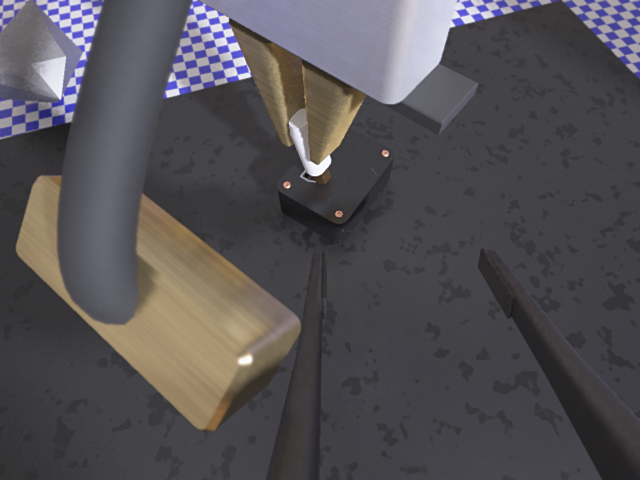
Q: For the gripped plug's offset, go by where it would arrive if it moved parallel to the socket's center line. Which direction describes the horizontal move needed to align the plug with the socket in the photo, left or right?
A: Left
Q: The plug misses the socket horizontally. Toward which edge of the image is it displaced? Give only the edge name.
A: right
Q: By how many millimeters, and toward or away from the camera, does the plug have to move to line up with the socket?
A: 4.6 mm away from the camera.
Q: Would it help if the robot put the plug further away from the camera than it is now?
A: Yes
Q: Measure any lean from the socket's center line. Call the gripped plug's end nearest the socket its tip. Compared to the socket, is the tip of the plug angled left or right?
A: Right.
